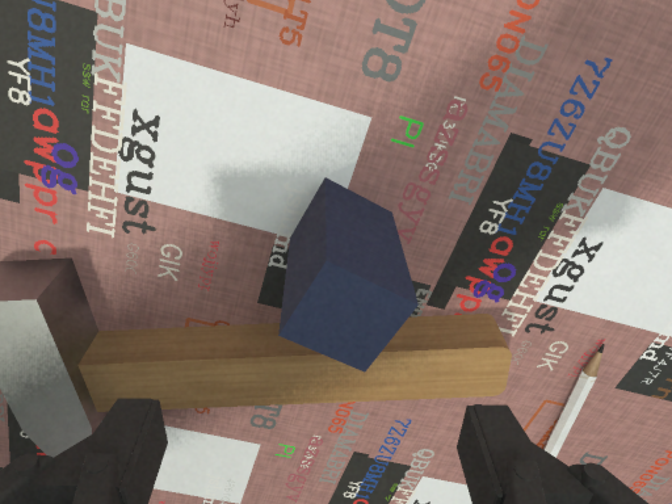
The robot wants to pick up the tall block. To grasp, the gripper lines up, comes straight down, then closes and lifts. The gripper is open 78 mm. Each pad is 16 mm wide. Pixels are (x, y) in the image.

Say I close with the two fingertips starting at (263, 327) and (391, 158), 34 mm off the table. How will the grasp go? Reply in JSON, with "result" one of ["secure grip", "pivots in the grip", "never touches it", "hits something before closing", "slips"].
{"result": "secure grip"}
